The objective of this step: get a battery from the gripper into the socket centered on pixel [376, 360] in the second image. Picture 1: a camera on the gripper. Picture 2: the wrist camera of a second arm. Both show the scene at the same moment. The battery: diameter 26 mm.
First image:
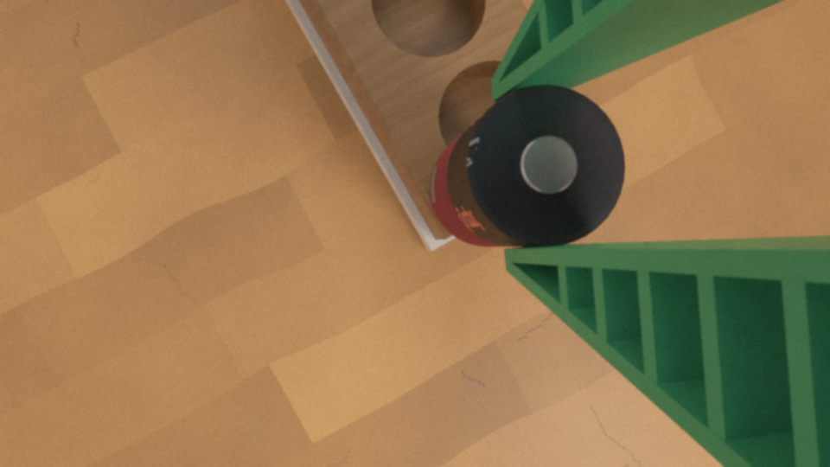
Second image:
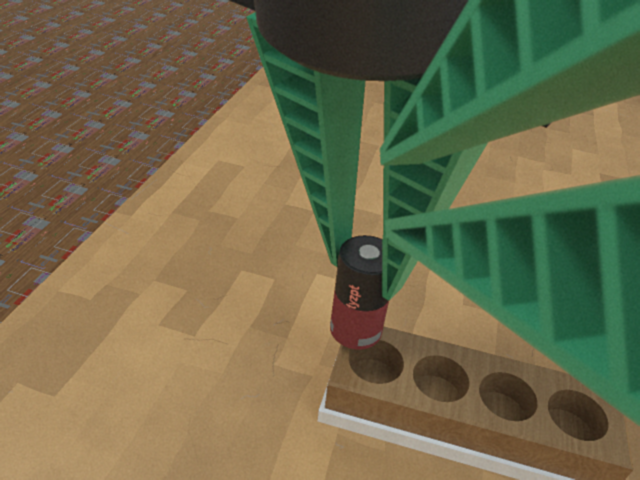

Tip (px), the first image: (486, 189)
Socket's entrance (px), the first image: (495, 117)
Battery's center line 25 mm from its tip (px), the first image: (511, 179)
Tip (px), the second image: (355, 329)
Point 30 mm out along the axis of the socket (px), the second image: (385, 318)
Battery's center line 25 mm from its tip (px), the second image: (362, 293)
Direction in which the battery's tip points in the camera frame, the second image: [-0.08, 0.76, 0.64]
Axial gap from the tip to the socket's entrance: 5 mm
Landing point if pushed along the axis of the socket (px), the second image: (354, 336)
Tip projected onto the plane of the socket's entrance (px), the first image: (481, 191)
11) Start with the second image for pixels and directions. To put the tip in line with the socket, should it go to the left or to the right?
Right
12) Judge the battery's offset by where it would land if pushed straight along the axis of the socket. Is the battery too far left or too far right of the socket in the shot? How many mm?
Left, 13 mm
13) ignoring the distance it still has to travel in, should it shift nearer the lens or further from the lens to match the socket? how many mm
nearer the lens, 12 mm
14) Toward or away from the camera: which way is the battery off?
Away from the camera
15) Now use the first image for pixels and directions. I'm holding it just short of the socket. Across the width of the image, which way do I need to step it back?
To the right.
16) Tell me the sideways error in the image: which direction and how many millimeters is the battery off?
Left, 3 mm
